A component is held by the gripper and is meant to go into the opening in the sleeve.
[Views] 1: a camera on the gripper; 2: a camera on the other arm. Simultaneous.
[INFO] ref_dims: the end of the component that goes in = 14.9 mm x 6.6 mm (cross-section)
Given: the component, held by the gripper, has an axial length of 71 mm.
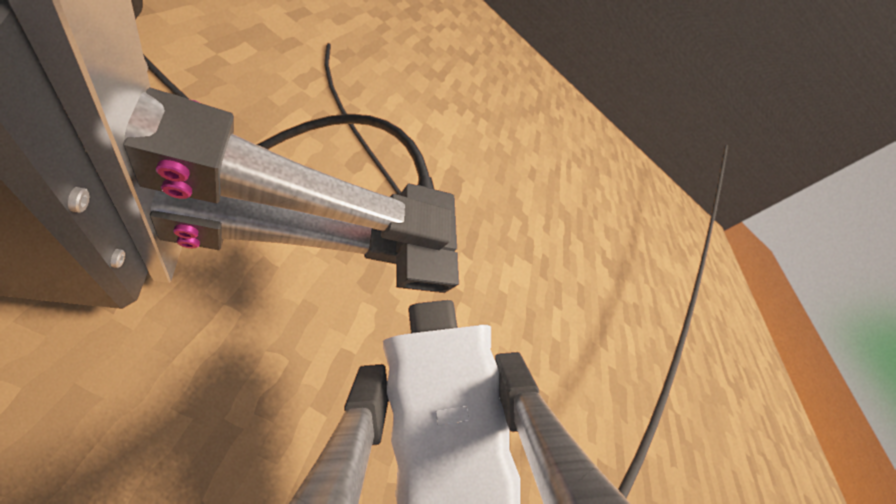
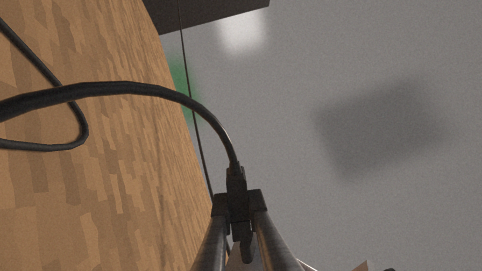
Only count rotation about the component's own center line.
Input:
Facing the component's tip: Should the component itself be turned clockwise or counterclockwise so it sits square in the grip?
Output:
Clockwise
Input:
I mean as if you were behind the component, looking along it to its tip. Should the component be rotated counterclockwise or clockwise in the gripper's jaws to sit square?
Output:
Counterclockwise
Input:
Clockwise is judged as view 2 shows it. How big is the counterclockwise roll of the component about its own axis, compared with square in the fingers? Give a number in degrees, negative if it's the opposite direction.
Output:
9
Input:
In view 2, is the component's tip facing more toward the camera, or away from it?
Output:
Toward
